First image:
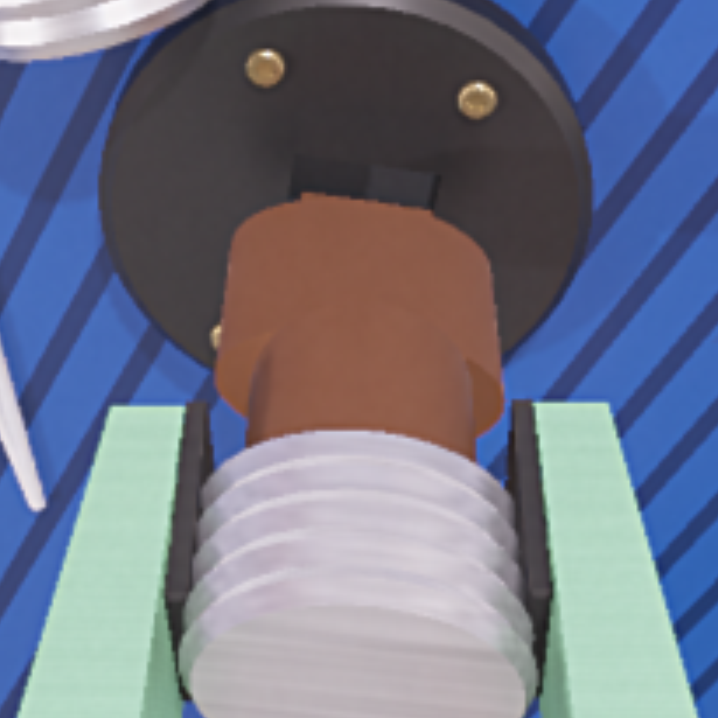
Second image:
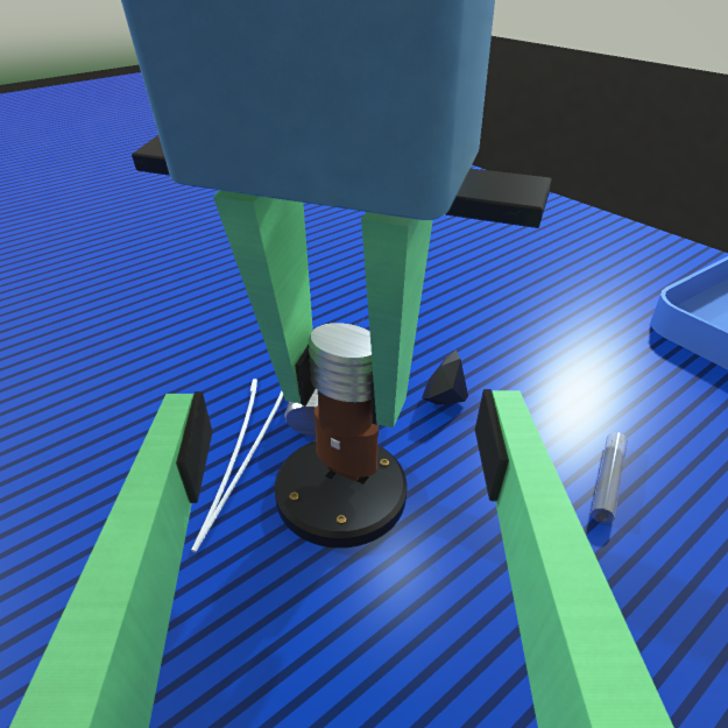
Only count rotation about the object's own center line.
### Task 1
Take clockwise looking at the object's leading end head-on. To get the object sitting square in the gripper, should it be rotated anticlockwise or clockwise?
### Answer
clockwise

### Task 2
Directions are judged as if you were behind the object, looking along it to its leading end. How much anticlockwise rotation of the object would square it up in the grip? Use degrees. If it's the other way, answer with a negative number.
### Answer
10.1

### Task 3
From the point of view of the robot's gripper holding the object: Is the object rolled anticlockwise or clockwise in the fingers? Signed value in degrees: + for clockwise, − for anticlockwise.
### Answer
10.1

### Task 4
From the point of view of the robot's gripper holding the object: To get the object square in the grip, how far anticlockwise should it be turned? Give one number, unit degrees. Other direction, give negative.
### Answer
10.1
